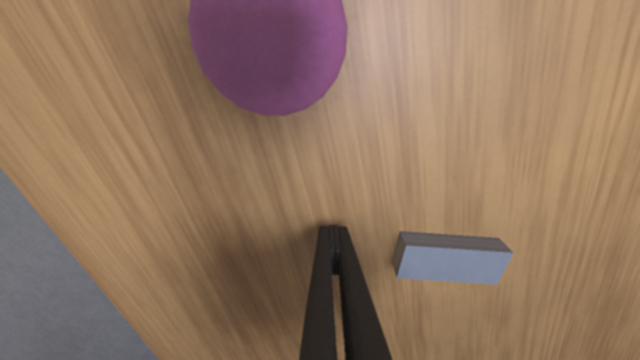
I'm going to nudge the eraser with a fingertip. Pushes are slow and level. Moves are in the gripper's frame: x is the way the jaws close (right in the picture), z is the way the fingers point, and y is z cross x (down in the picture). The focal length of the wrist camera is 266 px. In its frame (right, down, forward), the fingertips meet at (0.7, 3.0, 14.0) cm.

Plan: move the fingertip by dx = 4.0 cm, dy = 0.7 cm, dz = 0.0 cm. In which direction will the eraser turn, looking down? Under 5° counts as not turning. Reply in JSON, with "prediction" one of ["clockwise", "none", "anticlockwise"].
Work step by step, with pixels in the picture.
The push goes from (332, 236) to (404, 249).
In the picture, it goes mostly right.
The center of mass is at (448, 257).
The push's line passes through the center of mass.
Pushing right, through the center of mass, slides it with almost no turn.
Answer: {"prediction": "none"}

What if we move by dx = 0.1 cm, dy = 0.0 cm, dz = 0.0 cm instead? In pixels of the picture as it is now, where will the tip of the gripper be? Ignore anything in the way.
(335, 236)

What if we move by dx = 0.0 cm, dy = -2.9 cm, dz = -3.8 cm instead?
(342, 239)

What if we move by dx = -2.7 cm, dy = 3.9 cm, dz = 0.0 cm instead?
(283, 287)
